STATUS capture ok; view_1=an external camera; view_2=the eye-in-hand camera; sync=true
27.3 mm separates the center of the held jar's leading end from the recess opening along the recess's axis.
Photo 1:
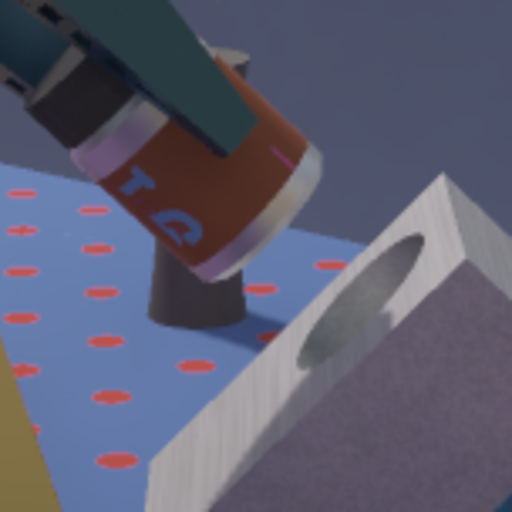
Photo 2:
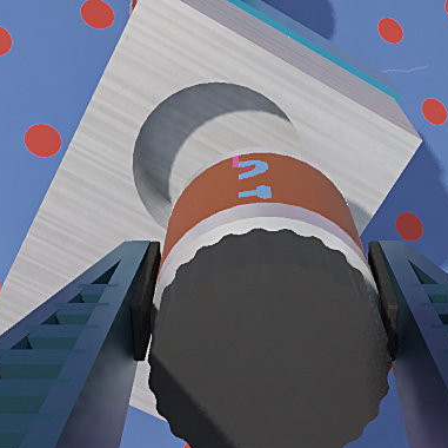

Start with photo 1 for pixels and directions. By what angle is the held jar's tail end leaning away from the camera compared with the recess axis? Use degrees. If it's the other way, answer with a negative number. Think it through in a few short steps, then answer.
If it were straight, the held jar would be seen about 79° from end-on
It's seen about 78° from end-on
Its tail end leans 79 - 78 = 1° towards the camera, so its leading end points away from the camera
Answer: -1
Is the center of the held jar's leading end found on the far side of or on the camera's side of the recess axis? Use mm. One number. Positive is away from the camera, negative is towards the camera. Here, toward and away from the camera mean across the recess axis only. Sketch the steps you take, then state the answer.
Photo 1: leading end at (267, 222), recess at (359, 301)
Photo 2: leading end at (260, 232), recess at (218, 169)
Let g be the gap along the axis, d the offset away from photo 1's camera, and s the offset downward in photo 1
s ≈ 1.1 mm
In photo 1 it looks 24.3 mm out along the axis: 0.97 g + 0.23 d = 24.3
In photo 2 it looks 9.4 mm across the axis (right is positive): -0.98 d - 0.18 s = 9.4
Solving: g = 27.4 mm, d = -9.8 mm
Answer: -9.8
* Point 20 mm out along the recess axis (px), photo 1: (290, 236)
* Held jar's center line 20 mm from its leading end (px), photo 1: (196, 155)
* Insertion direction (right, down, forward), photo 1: [0.72, 0.67, 0.19]
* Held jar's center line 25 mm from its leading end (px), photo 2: (264, 289)
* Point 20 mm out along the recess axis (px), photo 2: (215, 199)
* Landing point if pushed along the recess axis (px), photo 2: (259, 186)
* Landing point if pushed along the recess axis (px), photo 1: (364, 312)
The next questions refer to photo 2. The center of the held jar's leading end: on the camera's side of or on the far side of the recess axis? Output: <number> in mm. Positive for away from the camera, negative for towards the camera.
3.5
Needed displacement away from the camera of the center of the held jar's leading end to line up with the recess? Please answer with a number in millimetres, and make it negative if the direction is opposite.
-3.5
